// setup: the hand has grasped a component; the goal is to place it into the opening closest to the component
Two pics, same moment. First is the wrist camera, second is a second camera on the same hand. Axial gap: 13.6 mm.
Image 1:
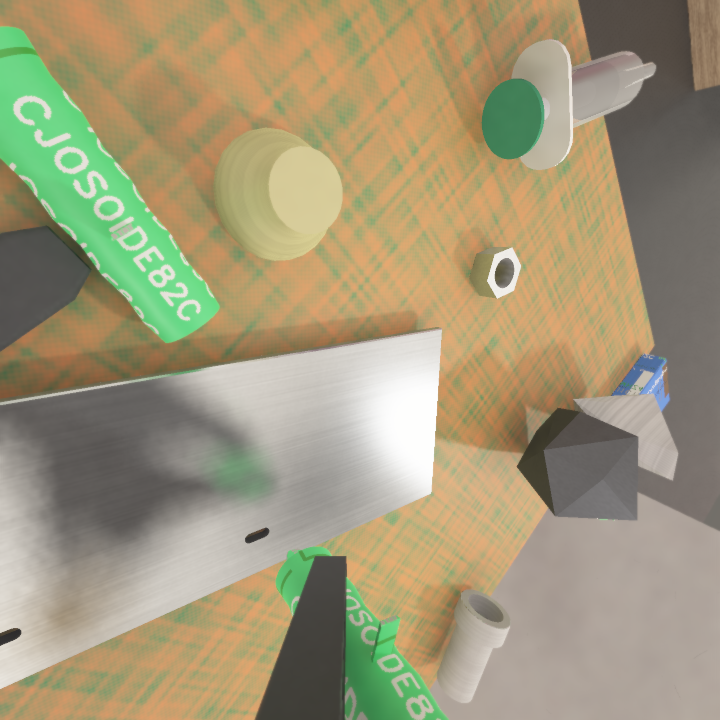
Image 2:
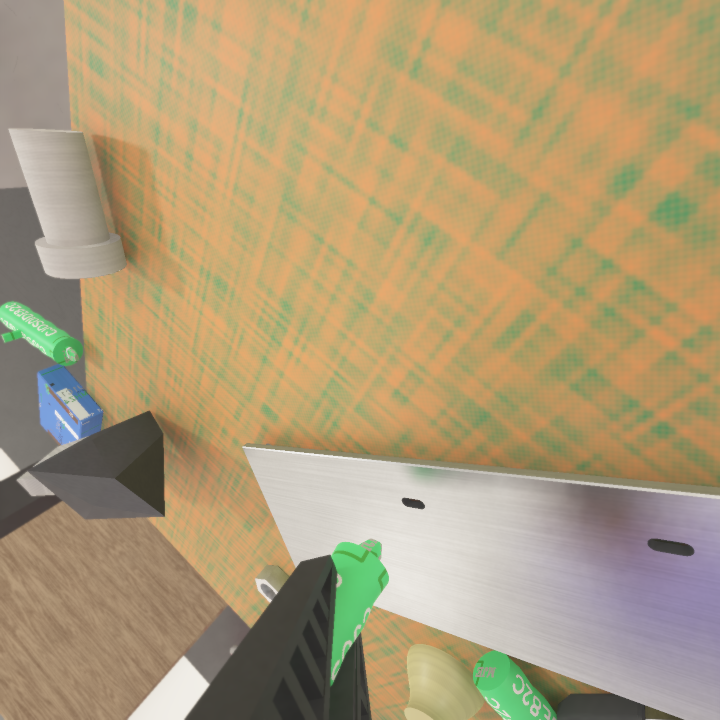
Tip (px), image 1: [293, 552]
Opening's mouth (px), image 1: [257, 535]
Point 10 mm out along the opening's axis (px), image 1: [269, 558]
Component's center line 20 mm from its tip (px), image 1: [328, 609]
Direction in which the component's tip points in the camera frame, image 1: [-0.54, -0.26, 0.80]
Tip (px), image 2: [375, 542]
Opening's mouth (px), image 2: [413, 503]
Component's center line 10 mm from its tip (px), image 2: [356, 573]
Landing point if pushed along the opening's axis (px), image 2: [398, 506]
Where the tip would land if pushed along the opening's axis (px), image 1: [274, 522]
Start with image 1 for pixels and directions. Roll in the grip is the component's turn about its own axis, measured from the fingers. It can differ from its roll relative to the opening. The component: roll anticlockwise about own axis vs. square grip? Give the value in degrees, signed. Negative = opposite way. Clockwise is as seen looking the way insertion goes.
-13
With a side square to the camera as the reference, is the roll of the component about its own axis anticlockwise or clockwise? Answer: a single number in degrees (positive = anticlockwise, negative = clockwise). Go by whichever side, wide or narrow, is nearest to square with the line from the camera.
-34
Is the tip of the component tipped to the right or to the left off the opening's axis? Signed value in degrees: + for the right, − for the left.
0
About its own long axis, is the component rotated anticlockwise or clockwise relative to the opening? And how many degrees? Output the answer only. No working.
13° clockwise
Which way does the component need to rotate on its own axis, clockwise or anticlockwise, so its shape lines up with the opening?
Anticlockwise
